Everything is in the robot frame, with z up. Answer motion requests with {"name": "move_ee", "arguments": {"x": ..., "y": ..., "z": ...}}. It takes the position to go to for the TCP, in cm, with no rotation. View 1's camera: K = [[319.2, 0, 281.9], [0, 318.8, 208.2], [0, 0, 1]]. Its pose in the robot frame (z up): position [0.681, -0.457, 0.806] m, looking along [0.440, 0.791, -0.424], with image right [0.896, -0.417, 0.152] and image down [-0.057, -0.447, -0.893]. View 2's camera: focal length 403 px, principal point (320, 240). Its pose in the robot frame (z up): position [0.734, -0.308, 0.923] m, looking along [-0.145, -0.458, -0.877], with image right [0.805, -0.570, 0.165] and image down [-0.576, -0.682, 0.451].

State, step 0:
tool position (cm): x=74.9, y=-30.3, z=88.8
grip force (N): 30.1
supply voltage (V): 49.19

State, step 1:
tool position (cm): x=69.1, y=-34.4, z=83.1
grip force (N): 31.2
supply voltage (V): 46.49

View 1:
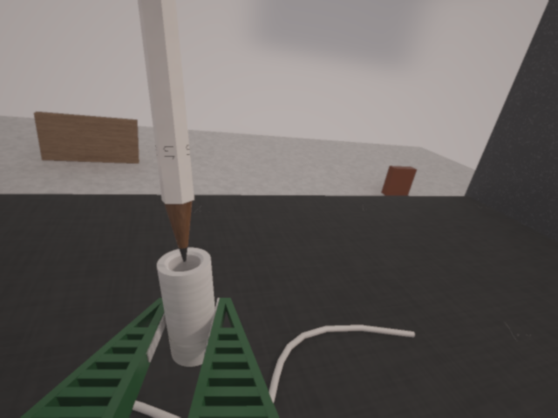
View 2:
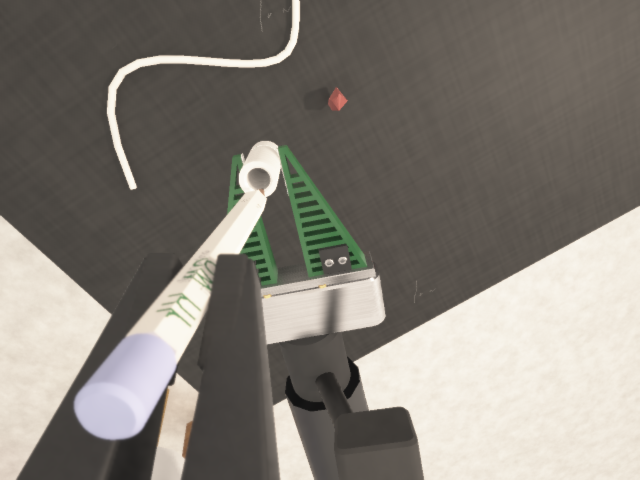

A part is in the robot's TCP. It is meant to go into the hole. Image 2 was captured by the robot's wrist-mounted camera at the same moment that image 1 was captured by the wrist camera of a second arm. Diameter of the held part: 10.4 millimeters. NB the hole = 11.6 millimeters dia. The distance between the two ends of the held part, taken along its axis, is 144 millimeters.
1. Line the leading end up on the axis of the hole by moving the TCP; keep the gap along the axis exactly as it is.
{"name": "move_ee", "arguments": {"x": 69.1, "y": -34.0, "z": 83.1}}
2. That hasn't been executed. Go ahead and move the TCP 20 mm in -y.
{"name": "move_ee", "arguments": {"x": 69.1, "y": -36.4, "z": 83.1}}
